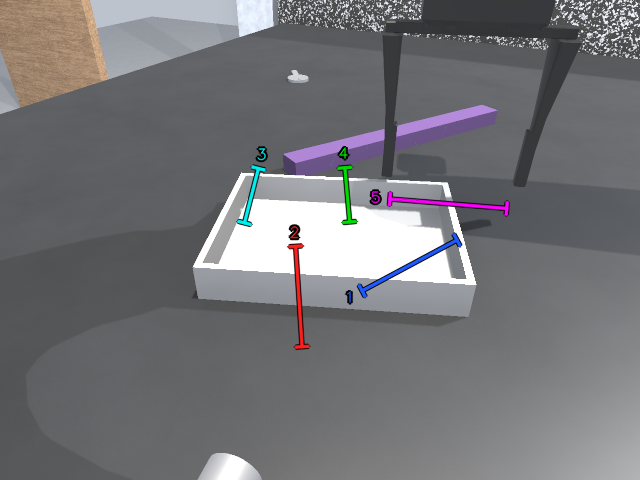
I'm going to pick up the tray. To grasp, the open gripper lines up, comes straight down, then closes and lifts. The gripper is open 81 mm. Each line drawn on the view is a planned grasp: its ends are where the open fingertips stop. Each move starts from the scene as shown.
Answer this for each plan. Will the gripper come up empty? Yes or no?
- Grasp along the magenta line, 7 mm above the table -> Yes
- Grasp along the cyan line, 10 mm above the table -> No
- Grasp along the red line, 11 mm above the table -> No
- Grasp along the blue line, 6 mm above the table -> Yes
